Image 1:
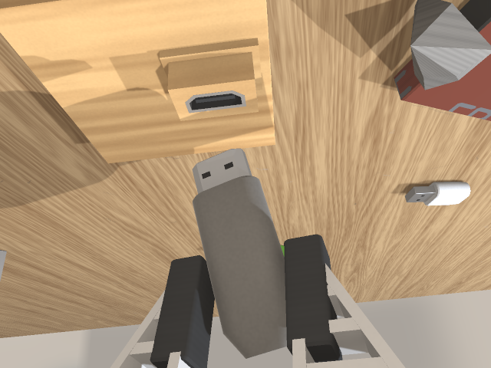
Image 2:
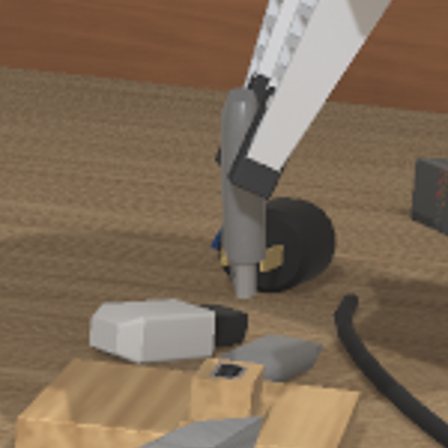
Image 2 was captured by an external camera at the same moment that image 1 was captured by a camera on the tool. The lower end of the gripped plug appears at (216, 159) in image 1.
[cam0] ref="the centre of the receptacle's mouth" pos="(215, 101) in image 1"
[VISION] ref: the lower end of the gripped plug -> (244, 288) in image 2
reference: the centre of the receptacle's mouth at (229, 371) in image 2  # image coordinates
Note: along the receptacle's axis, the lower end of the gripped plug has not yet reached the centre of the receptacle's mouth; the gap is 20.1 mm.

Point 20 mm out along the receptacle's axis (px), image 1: (217, 162)
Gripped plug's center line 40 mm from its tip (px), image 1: (260, 318)
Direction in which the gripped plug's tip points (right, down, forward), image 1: [-0.27, -0.88, 0.40]
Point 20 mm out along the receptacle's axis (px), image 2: (236, 287)
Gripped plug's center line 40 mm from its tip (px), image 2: (242, 124)
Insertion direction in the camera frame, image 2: [-0.10, 0.97, 0.24]
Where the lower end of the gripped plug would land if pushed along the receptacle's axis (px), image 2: (236, 372)
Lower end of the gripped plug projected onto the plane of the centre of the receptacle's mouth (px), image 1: (214, 97)
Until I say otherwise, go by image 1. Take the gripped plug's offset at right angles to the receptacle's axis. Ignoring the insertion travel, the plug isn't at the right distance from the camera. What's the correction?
Move it farther from the camera.
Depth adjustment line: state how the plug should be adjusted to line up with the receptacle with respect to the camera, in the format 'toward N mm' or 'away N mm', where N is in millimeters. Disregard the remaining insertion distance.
away 1.7 mm
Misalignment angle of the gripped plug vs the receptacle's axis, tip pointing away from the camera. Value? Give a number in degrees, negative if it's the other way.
-2
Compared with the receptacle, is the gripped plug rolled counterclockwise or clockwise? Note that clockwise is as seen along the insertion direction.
Counterclockwise
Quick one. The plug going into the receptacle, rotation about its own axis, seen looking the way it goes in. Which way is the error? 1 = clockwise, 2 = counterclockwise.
2
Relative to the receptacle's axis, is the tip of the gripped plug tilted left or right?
Left
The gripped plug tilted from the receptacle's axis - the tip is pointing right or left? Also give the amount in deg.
Left, 12°
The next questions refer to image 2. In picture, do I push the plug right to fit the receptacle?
No
